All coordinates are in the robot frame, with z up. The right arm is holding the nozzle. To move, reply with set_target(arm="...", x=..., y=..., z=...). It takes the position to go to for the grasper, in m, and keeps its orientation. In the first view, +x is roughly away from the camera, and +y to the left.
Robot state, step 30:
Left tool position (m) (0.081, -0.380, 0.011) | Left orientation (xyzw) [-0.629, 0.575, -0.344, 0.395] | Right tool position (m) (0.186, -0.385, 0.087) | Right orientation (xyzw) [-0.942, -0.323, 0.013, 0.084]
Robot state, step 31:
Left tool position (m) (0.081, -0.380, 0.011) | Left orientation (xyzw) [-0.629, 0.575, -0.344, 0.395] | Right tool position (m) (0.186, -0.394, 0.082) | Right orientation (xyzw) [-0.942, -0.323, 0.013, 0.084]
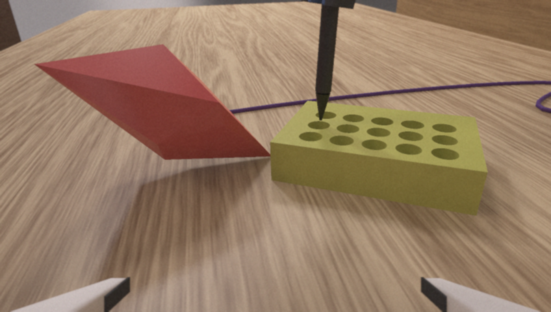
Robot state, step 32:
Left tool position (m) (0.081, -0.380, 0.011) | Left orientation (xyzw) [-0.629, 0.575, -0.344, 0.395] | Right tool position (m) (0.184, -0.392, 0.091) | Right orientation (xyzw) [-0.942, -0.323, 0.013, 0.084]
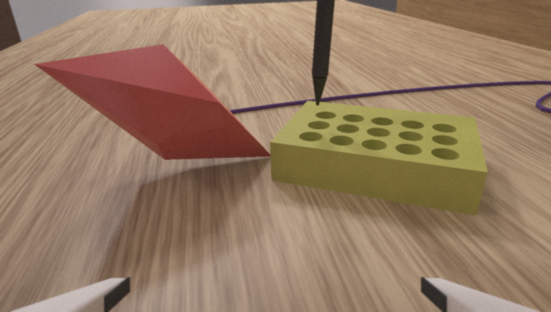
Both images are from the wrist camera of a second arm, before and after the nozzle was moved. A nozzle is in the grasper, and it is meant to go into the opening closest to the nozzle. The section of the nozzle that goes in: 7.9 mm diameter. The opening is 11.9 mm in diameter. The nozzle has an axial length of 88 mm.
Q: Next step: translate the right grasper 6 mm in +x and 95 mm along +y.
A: set_target(arm="right", x=0.190, y=-0.297, z=0.091)
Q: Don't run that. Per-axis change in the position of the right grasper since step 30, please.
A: (-0.002, -0.007, 0.004)
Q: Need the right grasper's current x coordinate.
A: 0.184
